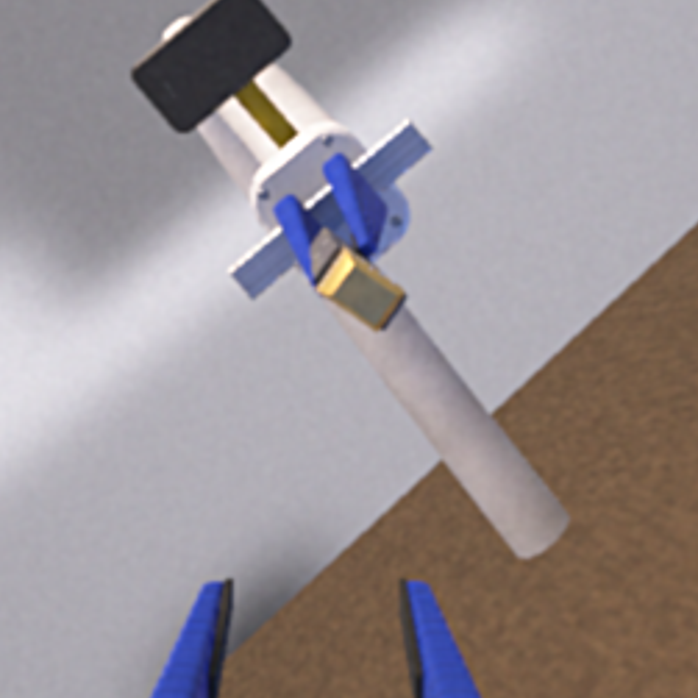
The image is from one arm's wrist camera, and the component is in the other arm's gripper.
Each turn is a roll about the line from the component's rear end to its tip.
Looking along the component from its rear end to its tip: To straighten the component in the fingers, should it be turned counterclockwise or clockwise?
counterclockwise
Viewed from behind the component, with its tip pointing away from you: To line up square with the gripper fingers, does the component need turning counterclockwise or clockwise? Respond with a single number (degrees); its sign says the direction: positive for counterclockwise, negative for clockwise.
+15
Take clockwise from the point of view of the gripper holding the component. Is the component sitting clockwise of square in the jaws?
yes
